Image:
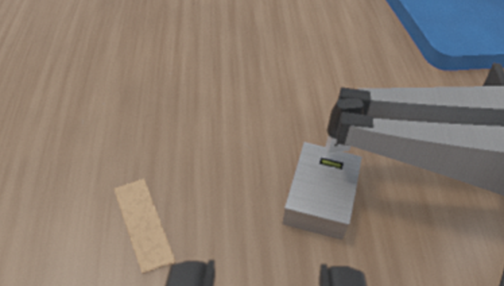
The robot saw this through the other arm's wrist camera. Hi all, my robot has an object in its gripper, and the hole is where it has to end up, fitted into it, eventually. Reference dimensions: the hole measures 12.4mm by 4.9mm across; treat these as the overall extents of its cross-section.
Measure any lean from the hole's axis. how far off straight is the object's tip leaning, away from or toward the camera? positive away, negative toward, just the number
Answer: -4°

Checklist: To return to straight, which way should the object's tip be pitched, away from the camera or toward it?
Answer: The tip should be pitched 4° away from the camera.

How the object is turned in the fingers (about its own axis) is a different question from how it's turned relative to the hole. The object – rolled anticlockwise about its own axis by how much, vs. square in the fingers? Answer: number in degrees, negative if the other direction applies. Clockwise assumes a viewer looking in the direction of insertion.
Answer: +17

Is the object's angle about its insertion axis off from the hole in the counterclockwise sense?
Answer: Yes.

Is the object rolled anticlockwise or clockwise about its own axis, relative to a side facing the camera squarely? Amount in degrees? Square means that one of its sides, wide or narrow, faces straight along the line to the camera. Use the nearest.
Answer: Anticlockwise, 29°

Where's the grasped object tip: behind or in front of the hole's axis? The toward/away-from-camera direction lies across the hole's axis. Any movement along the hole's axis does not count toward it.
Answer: Behind

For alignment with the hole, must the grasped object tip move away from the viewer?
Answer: No

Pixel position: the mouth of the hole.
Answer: x=331, y=163

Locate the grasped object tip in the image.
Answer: x=337, y=148

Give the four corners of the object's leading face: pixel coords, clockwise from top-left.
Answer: x=325, y=146, x=347, y=144, x=349, y=150, x=327, y=153

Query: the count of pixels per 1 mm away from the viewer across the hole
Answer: 1.5

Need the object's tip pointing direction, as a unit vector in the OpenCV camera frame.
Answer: [-0.07, 0.65, 0.76]

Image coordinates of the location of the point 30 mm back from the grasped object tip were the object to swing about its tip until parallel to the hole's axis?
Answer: x=348, y=108

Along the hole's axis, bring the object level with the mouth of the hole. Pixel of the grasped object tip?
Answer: x=335, y=154

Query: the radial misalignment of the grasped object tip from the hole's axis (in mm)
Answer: 6.4 mm
